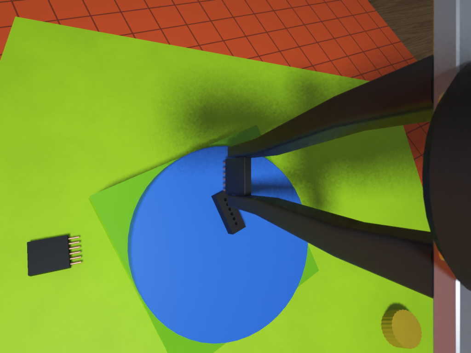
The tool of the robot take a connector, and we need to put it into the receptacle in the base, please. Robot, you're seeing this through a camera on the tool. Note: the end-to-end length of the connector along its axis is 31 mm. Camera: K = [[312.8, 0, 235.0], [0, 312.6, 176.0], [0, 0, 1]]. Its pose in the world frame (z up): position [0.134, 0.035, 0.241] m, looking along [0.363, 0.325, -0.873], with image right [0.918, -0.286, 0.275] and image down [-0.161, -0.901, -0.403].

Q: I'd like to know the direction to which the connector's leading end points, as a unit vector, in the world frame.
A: [-0.12, 0.42, -0.90]
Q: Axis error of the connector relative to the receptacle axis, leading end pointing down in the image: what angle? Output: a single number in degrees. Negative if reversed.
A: -6
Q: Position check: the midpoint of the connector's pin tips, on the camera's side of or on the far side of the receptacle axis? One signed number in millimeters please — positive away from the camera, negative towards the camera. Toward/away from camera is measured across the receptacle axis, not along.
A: -3.0
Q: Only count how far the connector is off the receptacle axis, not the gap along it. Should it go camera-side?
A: No.
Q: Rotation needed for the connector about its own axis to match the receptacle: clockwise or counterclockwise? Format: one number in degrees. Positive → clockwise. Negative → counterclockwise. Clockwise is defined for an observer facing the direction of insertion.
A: -24
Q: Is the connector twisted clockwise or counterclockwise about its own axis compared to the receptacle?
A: clockwise
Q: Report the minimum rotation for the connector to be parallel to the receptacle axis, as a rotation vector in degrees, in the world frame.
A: [-6, -2, 0]
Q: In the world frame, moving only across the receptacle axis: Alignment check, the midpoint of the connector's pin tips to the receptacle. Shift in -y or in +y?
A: -y
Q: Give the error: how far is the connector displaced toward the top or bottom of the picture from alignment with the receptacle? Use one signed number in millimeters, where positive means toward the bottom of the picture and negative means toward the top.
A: -23.3 mm
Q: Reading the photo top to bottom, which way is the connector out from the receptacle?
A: Toward the top
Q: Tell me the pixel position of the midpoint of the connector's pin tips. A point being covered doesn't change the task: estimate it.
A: (223, 176)
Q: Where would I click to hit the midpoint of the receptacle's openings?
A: (231, 211)
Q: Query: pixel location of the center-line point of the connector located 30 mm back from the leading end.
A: (247, 176)
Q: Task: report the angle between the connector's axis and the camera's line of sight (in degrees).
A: 27°
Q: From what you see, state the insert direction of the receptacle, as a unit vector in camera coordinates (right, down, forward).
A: [-0.44, 0.10, 0.89]
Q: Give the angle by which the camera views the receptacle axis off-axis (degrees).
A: 25°
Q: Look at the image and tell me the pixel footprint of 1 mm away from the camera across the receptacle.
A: 1.4
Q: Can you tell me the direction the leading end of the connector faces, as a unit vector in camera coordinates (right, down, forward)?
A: [-0.48, 0.00, 0.88]
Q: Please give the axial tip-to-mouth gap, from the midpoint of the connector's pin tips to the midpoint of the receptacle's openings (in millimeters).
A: 1.1 mm
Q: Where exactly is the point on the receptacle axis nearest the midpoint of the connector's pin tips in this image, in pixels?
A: (231, 211)
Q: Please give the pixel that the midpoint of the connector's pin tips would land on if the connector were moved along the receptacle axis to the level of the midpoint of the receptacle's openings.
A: (222, 176)
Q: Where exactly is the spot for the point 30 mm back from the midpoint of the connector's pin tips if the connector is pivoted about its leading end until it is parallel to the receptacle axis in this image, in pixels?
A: (245, 171)
